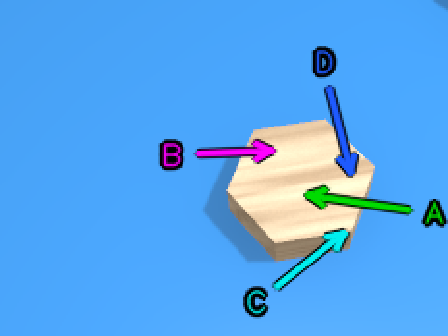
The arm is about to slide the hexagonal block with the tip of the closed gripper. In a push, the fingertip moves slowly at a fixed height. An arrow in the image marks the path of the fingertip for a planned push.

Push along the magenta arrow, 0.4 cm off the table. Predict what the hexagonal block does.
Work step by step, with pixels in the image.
The push goes from [198, 153] to [271, 150].
In the image, it goes mostly right.
The center of mass is at [300, 189]. Projected to the push's height, it's at [300, 194].
The push's line passes above the center of mass.
Pushing right, above the center of mass, turns it clockwise.
Answer: It slides, and turns clockwise by about 15° (seen from above).
